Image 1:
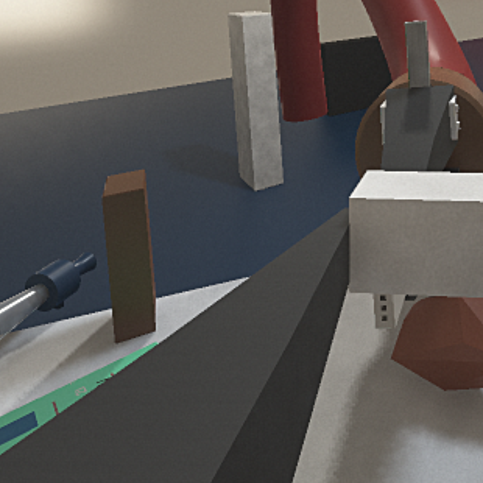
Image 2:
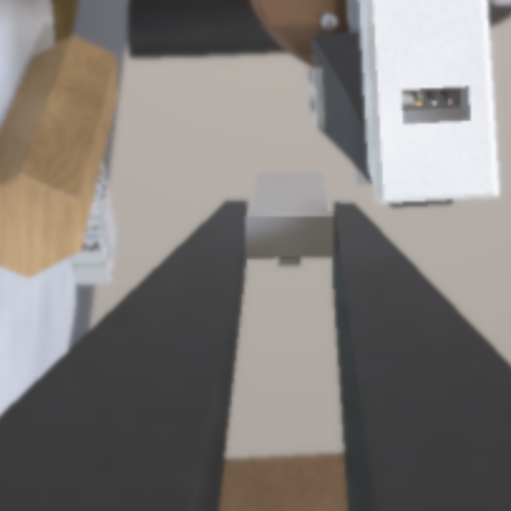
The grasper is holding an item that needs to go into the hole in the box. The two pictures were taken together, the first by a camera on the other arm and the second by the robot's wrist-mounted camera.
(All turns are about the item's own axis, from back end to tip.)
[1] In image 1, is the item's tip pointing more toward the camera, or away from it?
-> toward

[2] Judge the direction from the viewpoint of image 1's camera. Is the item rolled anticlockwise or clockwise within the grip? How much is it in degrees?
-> 1° clockwise

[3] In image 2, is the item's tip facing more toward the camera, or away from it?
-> away
